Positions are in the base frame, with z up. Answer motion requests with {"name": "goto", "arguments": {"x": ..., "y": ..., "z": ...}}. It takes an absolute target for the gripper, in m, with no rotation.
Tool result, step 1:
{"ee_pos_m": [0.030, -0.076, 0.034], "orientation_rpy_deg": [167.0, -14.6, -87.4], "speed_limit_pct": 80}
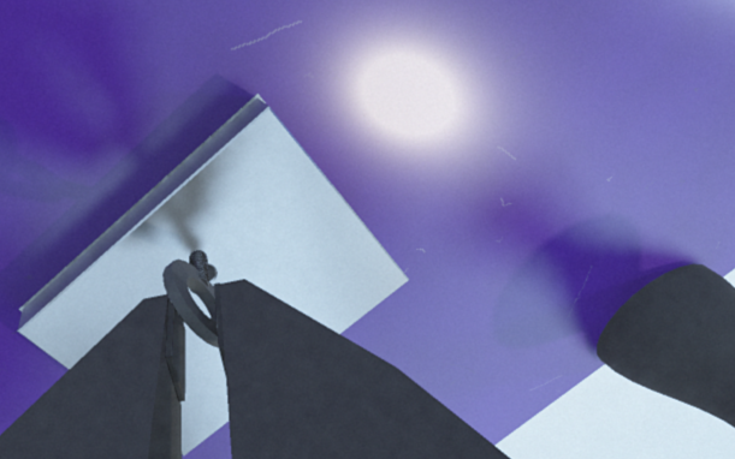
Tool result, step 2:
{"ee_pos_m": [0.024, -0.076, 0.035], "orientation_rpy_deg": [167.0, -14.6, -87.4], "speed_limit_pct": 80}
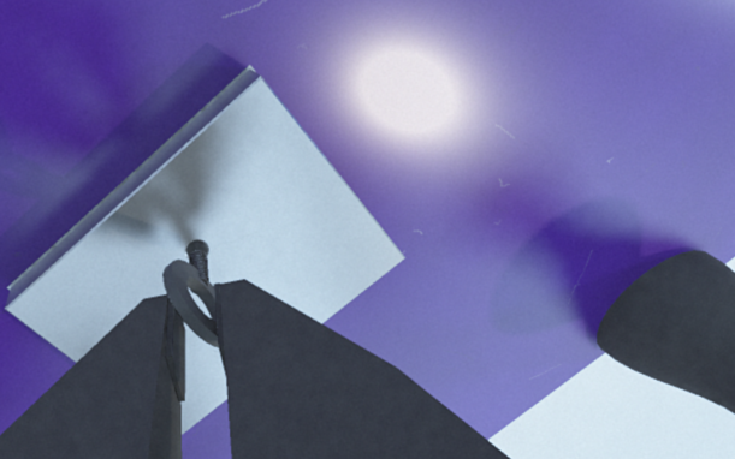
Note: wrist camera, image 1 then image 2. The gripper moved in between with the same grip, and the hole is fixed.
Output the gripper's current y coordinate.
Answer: -0.076 m
